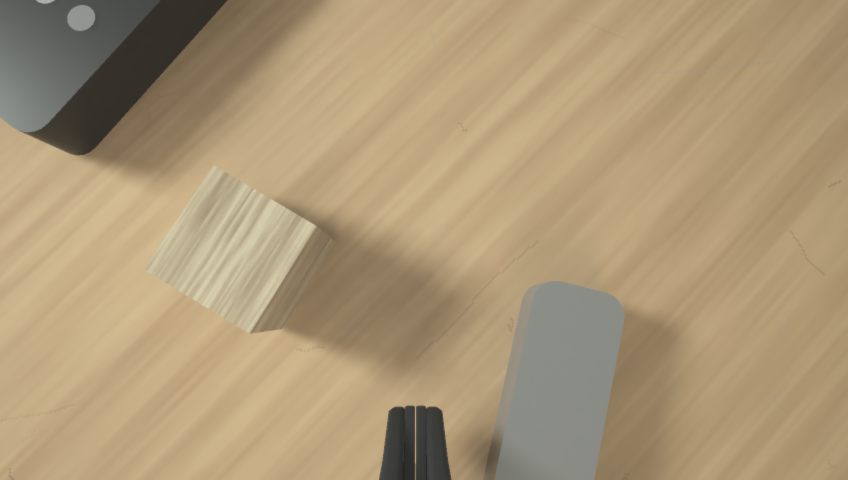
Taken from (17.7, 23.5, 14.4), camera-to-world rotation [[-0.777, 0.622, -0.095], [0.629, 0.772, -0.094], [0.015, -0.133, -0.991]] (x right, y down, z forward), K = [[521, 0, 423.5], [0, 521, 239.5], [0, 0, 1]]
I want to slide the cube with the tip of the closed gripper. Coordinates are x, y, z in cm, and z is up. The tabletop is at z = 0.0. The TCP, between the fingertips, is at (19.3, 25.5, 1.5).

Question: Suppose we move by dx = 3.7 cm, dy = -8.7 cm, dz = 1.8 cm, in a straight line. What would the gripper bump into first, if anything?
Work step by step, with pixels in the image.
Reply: Path of the gripper's tip: (415, 415) to (28, 219)
Height above the table: 1.5 cm to 3.3 cm
After 3.9 cm, a finger hits the cube at (253, 331).
Answer: The cube
